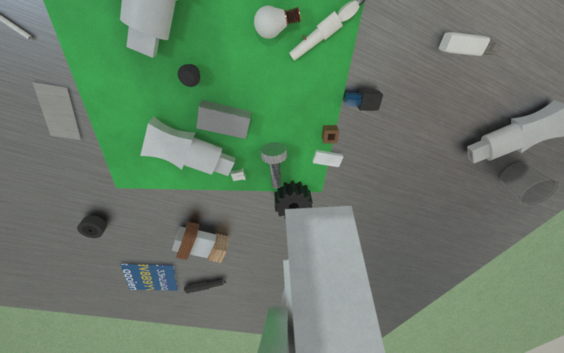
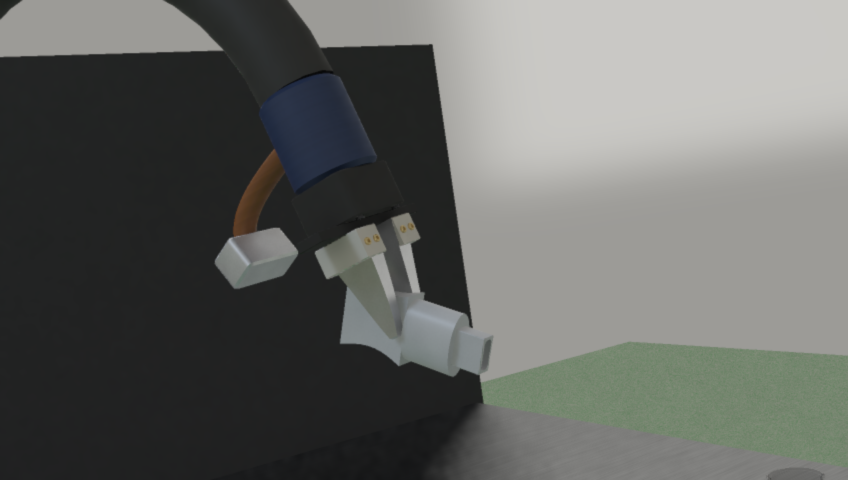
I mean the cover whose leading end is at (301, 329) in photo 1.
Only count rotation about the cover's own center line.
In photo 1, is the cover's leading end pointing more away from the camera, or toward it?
away

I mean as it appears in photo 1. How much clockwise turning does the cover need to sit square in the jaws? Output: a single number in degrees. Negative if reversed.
5
